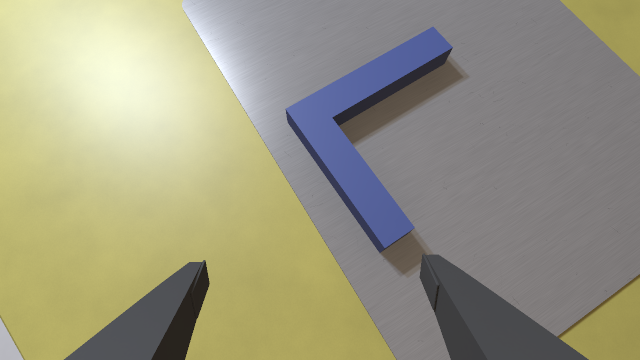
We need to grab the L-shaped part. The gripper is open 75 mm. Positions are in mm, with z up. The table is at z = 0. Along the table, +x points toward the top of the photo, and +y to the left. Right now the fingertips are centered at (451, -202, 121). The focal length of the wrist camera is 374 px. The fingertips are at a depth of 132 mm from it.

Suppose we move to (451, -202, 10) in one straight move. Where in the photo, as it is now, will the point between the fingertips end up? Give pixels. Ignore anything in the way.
(315, 289)

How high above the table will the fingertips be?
10 mm

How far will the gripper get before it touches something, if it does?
All the way

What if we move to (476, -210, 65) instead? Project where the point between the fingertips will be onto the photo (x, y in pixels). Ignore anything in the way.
(330, 232)

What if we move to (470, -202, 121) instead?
(315, 215)

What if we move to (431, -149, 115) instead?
(160, 328)

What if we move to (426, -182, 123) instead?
(251, 345)

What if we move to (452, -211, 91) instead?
(335, 273)

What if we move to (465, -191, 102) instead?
(286, 239)

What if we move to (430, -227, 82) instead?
(371, 328)
